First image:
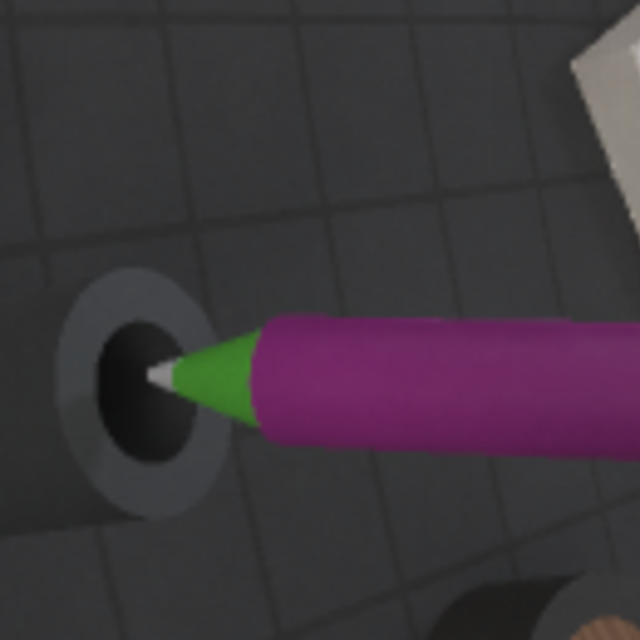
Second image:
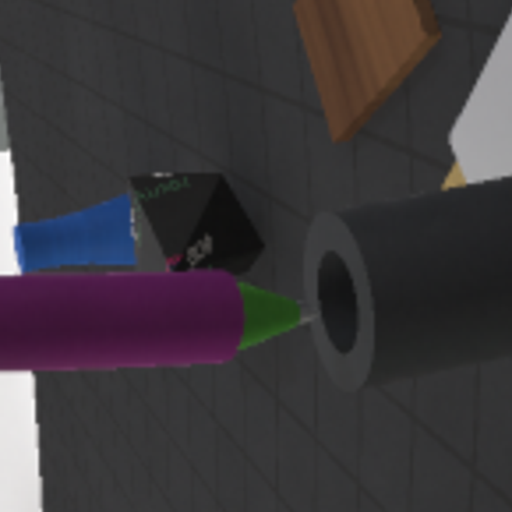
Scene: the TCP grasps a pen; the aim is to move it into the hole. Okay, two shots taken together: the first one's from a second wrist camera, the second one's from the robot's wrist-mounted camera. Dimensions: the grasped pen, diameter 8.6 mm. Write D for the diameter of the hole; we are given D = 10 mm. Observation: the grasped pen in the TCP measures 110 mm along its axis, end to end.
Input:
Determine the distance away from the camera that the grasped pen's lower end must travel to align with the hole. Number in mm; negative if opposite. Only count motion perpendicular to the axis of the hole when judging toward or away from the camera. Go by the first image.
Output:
1.1
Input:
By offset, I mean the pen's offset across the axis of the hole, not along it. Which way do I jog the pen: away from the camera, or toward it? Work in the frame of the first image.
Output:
away
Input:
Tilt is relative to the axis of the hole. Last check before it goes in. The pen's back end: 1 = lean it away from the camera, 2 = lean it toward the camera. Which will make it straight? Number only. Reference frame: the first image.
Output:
2
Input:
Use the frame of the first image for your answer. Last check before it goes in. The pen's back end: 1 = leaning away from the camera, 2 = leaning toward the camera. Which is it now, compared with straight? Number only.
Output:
1
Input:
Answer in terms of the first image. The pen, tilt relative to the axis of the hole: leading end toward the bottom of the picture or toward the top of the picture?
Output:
up
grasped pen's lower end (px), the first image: (150, 374)
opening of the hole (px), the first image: (147, 392)
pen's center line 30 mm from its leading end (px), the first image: (528, 388)
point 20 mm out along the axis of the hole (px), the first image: (345, 355)
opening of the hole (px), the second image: (337, 302)
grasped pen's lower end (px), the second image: (315, 312)
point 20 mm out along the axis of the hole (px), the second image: (147, 338)
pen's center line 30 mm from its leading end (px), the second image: (44, 322)
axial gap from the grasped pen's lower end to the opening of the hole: 1.9 mm
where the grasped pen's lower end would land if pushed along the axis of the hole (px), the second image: (332, 309)
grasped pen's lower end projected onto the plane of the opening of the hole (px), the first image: (133, 378)
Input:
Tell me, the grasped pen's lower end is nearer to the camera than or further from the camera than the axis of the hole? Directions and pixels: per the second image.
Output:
further
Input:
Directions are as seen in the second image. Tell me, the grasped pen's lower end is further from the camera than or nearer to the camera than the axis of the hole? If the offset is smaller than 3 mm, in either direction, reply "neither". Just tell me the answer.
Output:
neither
